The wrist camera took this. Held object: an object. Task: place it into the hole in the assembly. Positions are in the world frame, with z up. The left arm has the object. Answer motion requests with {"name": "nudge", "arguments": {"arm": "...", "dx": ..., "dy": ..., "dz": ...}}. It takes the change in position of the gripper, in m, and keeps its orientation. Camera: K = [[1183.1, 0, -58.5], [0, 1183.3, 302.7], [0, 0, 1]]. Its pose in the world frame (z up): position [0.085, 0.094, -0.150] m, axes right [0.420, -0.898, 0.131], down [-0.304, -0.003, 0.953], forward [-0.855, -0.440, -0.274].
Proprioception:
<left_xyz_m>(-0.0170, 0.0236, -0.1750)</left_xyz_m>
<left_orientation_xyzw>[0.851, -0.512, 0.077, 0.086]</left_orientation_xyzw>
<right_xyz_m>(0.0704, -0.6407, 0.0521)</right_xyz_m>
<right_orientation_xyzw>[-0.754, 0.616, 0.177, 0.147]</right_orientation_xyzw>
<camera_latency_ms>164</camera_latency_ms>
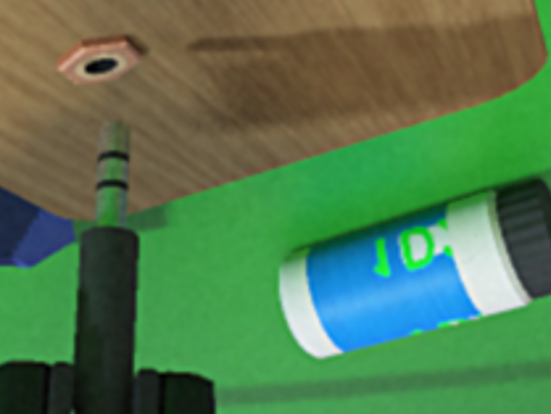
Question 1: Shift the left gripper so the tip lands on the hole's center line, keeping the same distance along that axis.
{"name": "nudge", "arguments": {"arm": "left", "dx": -0.0019, "dy": -0.0009, "dz": 0.0000}}
